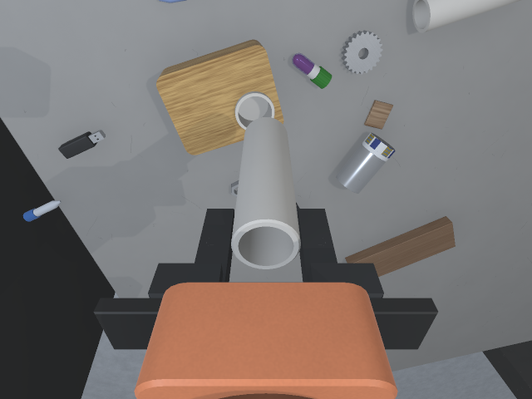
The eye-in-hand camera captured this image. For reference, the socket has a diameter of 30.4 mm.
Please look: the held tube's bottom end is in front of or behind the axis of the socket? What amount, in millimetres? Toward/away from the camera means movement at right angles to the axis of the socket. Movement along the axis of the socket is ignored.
8 mm in front

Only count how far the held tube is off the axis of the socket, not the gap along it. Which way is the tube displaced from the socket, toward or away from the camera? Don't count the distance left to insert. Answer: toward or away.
toward

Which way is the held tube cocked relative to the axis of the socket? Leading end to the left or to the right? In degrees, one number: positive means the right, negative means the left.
+8

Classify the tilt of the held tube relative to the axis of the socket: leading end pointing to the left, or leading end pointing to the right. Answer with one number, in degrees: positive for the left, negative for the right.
-8

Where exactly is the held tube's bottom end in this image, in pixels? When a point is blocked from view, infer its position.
(266, 137)

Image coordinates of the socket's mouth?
(255, 113)

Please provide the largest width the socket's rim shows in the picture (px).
34

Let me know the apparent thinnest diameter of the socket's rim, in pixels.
33

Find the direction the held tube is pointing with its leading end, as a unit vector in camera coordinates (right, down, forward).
[0.00, -0.60, 0.80]

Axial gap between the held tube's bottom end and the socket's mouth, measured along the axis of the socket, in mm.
Hard to tell from this far: roughly 54 to 85 mm. A closer look would settle it.

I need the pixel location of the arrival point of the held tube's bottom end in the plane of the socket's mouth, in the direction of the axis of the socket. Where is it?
(254, 104)
